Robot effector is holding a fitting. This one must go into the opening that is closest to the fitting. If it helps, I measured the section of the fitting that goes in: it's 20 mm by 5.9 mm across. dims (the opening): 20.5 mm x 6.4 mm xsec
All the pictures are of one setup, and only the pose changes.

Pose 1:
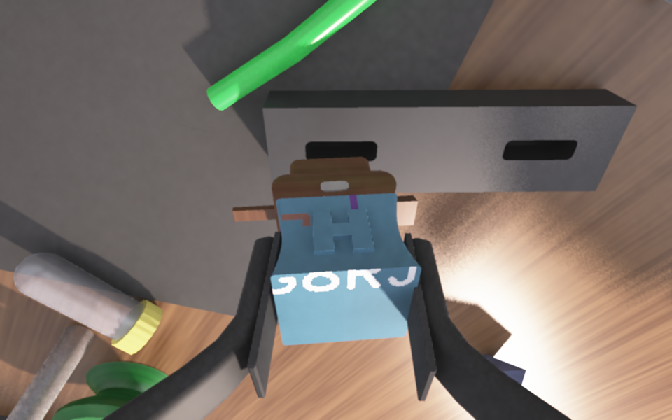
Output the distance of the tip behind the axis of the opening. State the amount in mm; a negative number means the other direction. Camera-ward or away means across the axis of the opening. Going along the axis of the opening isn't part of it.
-1.3
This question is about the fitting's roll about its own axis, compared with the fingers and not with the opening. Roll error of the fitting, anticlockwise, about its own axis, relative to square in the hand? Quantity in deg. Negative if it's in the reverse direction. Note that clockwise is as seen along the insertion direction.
0
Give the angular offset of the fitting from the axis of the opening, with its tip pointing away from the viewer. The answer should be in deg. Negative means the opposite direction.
-5
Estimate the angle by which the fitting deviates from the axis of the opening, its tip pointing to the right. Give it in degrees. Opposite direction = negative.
-4
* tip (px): [329, 167]
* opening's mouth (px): [341, 151]
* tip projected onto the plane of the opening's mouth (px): [329, 147]

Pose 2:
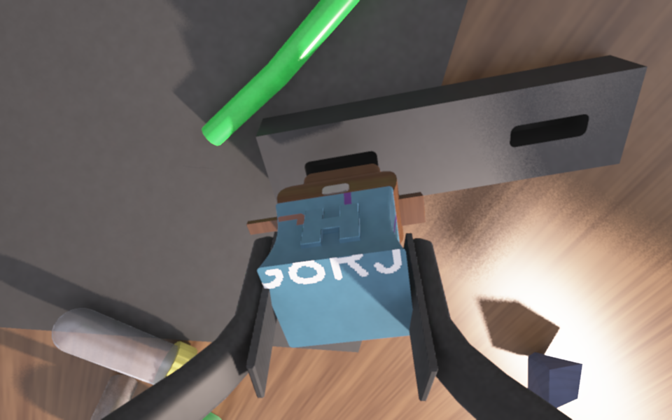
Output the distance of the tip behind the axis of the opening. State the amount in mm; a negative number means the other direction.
-0.1
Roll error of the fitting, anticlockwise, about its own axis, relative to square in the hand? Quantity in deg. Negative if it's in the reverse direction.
11
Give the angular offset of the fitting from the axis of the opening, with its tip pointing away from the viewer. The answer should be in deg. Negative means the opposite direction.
0
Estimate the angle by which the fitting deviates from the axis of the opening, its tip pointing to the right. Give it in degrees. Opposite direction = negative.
3
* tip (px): [342, 178]
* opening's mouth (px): [341, 166]
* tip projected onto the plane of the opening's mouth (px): [341, 166]

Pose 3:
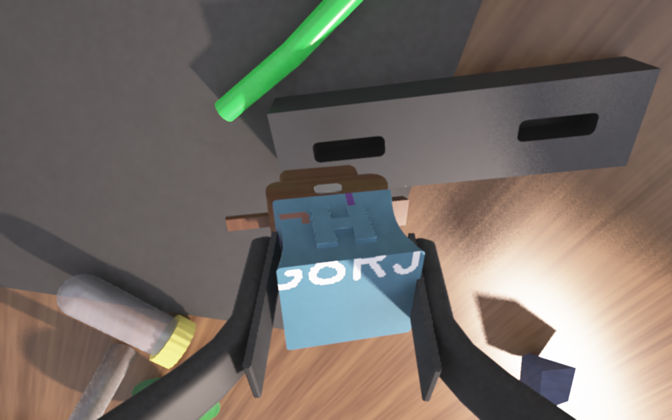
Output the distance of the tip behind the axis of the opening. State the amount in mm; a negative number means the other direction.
2.9
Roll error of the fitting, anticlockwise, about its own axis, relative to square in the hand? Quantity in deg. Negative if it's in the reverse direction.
0
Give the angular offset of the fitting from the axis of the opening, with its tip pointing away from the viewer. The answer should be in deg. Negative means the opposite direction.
-1
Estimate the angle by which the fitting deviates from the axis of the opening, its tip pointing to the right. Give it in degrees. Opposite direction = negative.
-11
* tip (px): [317, 176]
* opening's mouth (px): [348, 149]
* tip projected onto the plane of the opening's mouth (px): [320, 157]
